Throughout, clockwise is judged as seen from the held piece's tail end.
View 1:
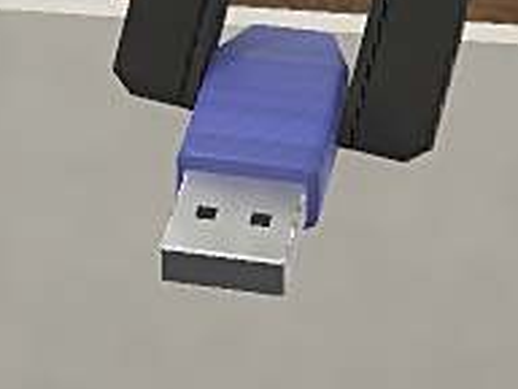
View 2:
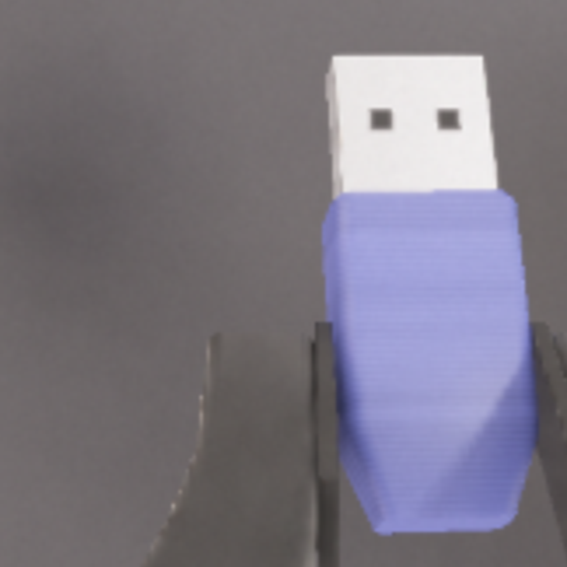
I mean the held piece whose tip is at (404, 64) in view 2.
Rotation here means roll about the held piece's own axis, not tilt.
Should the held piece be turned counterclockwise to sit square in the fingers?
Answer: yes
